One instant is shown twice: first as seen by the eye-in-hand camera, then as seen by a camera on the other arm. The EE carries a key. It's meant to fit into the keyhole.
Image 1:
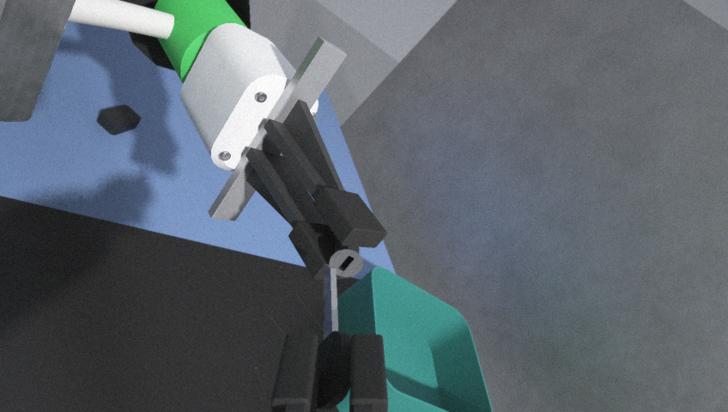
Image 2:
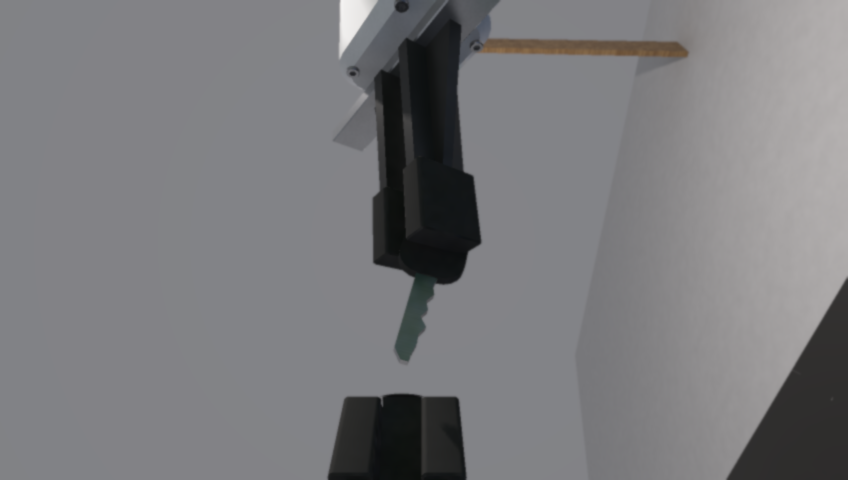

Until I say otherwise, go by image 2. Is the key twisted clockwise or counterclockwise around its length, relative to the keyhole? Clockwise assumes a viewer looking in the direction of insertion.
counterclockwise
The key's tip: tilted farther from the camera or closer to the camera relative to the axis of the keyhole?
closer
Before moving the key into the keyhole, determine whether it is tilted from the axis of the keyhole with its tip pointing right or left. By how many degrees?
left, 13°
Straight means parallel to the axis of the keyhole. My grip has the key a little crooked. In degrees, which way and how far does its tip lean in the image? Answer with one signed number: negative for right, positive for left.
13°
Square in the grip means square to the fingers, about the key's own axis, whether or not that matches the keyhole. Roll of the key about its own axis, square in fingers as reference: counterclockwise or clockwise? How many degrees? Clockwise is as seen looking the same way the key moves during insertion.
clockwise, 28°
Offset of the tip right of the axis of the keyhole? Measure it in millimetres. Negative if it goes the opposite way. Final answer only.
0
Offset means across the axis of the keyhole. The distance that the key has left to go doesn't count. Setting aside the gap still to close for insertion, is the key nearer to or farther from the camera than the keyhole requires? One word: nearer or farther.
nearer
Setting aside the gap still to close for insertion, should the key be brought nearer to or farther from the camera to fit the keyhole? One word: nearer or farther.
farther
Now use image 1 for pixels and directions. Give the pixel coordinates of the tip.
(328, 266)
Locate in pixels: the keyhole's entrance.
(346, 263)
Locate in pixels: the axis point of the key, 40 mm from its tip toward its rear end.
(331, 378)
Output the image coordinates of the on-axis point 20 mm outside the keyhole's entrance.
(345, 298)
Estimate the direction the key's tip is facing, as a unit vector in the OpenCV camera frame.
[-0.08, -0.71, 0.70]
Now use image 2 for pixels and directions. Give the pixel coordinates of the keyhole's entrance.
(402, 399)
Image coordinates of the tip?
(403, 362)
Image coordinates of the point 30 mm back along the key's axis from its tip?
(428, 271)
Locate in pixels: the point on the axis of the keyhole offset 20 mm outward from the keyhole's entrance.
(403, 324)
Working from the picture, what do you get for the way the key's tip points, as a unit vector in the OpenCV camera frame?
[-0.22, 0.72, -0.66]
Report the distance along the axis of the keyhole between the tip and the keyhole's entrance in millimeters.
7 mm
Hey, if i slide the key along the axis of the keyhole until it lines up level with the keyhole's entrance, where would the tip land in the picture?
(403, 392)
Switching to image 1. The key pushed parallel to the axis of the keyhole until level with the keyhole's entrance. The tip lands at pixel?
(329, 255)
